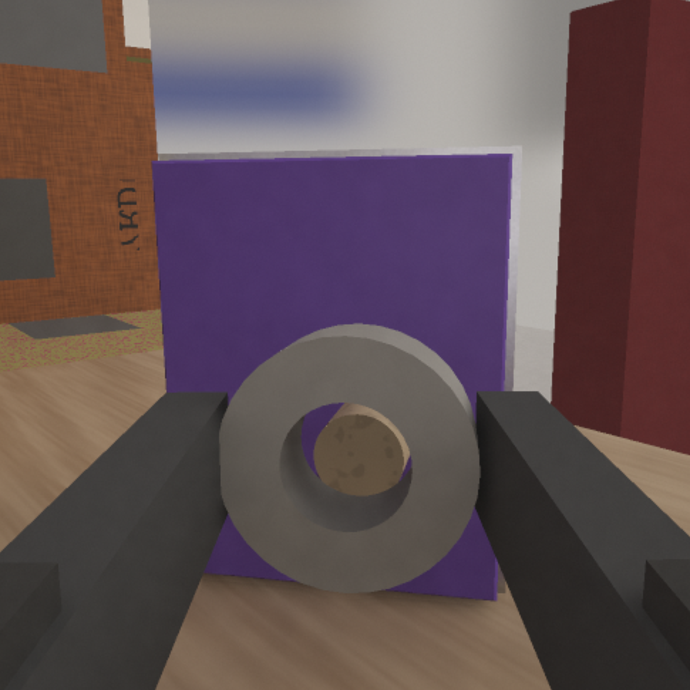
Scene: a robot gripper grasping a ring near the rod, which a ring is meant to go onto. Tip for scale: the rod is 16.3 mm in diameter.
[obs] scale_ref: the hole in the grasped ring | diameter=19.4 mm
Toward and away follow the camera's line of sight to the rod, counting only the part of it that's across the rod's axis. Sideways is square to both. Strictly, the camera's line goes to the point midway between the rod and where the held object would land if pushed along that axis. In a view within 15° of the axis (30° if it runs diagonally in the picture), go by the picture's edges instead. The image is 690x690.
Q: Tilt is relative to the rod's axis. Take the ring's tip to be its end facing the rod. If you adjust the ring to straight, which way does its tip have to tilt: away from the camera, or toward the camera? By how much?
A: Toward the camera, 5 degrees
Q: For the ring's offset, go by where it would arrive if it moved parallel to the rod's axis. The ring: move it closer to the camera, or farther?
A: Farther
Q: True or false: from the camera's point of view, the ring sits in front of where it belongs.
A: True
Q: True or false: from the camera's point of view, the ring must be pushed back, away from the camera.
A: True
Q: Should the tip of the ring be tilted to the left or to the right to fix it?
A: The tip should be tilted to the right.
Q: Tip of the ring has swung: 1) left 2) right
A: 1
